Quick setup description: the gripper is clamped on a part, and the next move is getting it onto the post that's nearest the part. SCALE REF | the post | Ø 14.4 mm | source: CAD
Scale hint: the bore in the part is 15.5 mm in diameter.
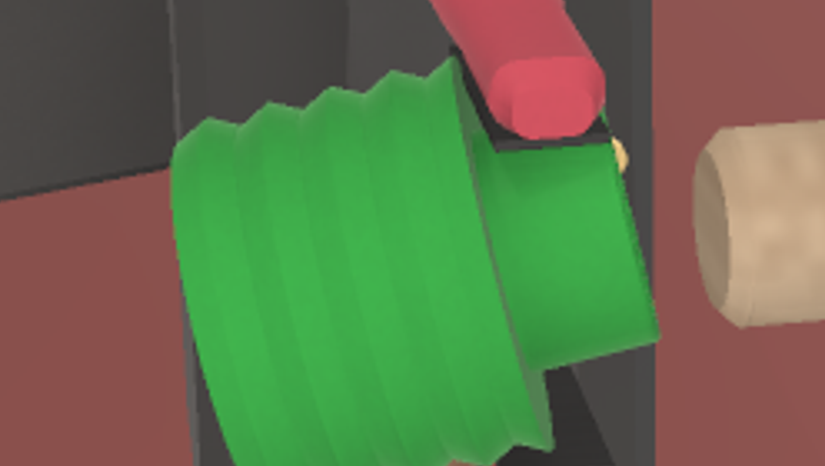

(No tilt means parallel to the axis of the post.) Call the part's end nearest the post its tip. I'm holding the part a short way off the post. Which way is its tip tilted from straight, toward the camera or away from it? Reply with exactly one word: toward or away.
toward
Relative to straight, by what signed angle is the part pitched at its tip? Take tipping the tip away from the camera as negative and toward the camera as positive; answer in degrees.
+12°
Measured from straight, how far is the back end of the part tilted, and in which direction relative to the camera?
12°, away from the camera
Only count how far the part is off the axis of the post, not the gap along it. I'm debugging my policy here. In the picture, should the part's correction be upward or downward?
Downward
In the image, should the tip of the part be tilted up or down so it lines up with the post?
down
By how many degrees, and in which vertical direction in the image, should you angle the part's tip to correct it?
9° down
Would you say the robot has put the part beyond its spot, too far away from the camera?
Yes
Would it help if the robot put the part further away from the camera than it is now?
No
